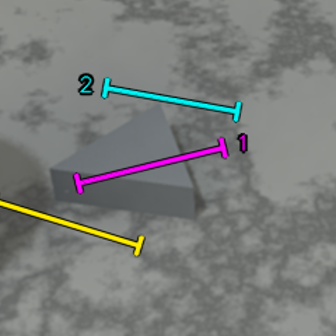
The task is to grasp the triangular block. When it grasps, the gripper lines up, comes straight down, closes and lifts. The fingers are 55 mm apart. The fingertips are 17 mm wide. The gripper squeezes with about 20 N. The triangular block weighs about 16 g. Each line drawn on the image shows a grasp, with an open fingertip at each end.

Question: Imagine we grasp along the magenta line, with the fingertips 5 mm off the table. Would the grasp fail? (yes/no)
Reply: yes
